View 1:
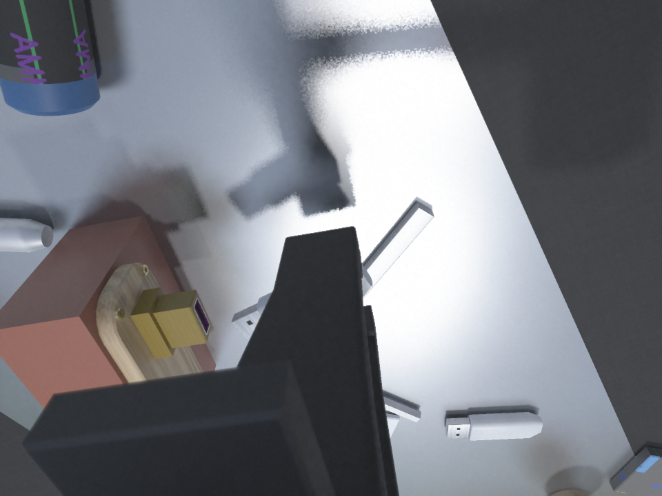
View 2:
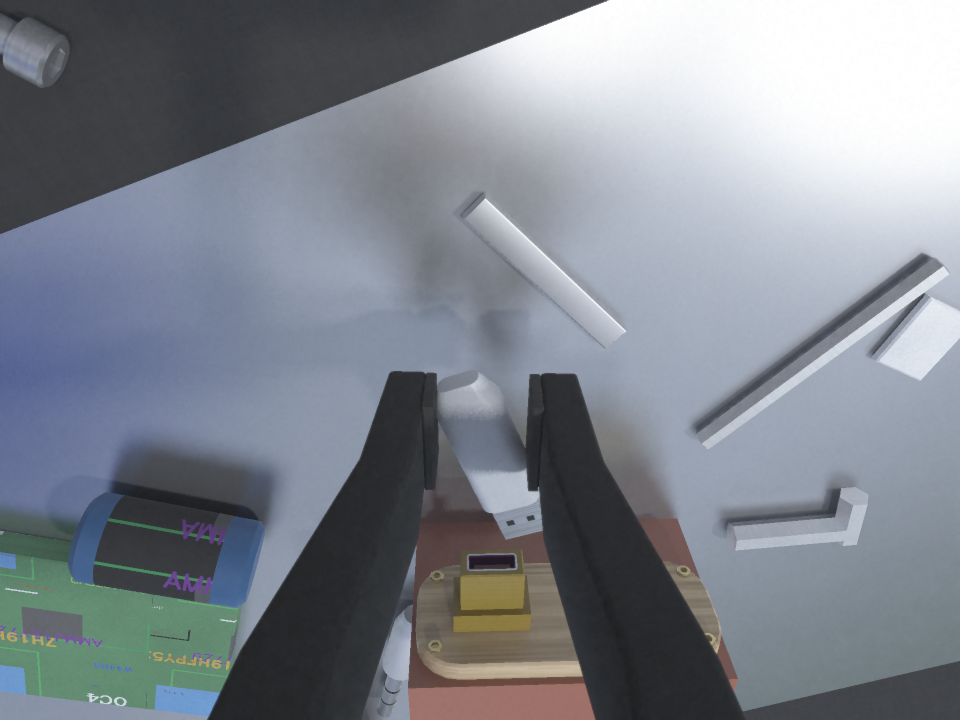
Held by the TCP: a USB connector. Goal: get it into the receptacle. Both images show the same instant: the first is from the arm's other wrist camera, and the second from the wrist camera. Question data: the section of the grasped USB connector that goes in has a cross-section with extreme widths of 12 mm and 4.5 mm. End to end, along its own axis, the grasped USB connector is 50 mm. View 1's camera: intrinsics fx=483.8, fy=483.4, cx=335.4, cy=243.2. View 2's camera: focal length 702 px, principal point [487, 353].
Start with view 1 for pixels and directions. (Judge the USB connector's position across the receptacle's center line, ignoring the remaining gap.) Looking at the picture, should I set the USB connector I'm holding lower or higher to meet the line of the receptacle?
higher
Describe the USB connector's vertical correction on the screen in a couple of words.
Move it up
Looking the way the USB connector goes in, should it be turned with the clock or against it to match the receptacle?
Against it
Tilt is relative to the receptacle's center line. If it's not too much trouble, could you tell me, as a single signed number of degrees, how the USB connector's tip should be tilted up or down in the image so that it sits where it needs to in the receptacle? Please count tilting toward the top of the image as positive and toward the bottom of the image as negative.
+14°
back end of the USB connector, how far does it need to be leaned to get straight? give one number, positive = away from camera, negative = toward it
+15°
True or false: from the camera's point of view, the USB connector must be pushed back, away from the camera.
False
